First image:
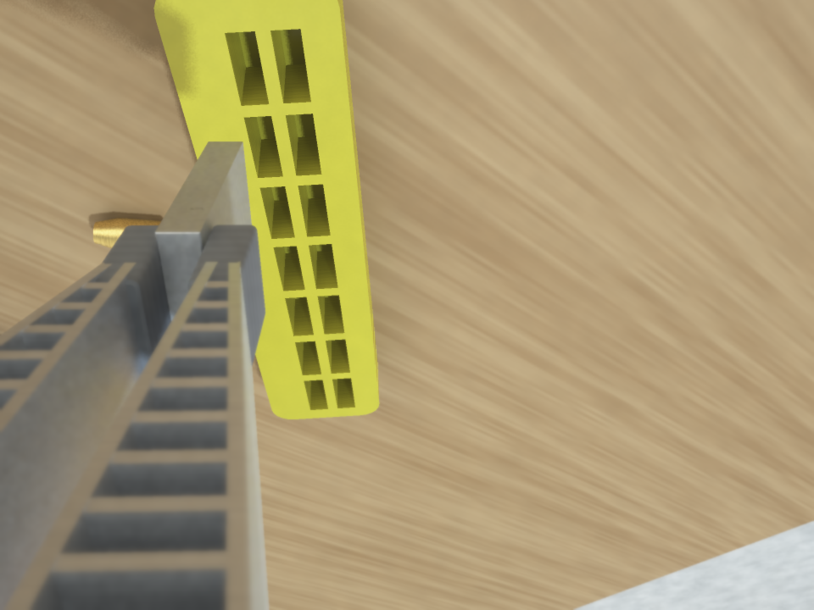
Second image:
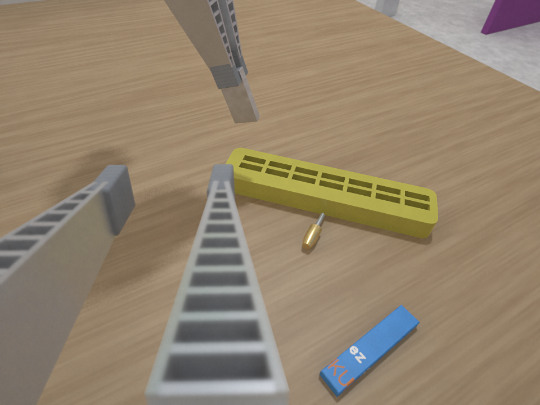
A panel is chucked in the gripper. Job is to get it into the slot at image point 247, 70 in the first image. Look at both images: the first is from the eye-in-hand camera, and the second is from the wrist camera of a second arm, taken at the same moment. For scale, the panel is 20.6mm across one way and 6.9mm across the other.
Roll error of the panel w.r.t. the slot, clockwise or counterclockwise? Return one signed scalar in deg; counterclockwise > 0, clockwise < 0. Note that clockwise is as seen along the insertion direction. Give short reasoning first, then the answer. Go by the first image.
Across its tip, its midline runs from (214, 189) to (248, 189)
Matched to the slot, that would run from (214, 190) to (248, 188)
So it's rolled about 2° clockwise
Answer: -2
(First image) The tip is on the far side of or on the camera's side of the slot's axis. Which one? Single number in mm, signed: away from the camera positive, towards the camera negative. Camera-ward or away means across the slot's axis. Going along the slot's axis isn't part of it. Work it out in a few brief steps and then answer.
The first image: tip at (231, 189), slot at (247, 70)
The second image: tip at (247, 120), slot at (250, 167)
Let g be the gap along the axis, d the offset away from the first image's camera, and s the offset to the right in the first image
s ≈ -0.4 mm
In the first image it looks 24.1 mm out along the axis: 0.57 g + 0.82 d = 24.1
In the second image it looks 37.7 mm out along the axis: 0.76 g - 0.36 d + 0.55 s = 37.7
Solving: g = 48.0 mm, d = -4.0 mm
Answer: -4.0
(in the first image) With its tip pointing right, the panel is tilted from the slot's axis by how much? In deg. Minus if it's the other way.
7
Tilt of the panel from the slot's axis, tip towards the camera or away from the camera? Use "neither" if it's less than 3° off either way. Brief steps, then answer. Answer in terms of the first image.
Tip at (231, 189)
30 mm back along its center line: (202, 255)
If it were straight, that would be at (217, 301)
The difference has a component of 36.0 px towards the camera
At about 3.68 px/mm, that's 36.0 / 3.68 = 9.8 mm
Its back end leans asin(9.8 / 30) = 19° that way, so its tip points away from the camera
Answer: away
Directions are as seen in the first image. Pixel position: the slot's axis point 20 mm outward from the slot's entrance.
(241, 120)
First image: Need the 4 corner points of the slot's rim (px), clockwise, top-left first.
(224, 32), (254, 31), (269, 104), (241, 105)
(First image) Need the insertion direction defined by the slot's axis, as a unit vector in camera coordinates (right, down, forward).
[-0.06, -0.77, 0.63]
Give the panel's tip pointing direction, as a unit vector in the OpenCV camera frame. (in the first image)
[-0.03, -0.51, 0.86]
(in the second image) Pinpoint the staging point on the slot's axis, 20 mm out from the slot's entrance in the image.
(251, 149)
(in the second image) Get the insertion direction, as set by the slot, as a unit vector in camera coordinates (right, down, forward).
[-0.05, 0.69, 0.72]
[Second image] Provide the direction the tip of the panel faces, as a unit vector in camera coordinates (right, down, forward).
[0.29, 0.71, 0.64]
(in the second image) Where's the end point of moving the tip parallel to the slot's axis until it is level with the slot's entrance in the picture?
(247, 165)
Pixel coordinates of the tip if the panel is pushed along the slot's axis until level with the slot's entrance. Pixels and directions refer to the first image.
(247, 55)
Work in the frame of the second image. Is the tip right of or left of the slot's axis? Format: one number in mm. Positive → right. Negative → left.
-3.6
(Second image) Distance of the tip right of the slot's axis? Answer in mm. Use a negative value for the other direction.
-3.6
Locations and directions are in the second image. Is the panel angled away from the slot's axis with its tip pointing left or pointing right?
right
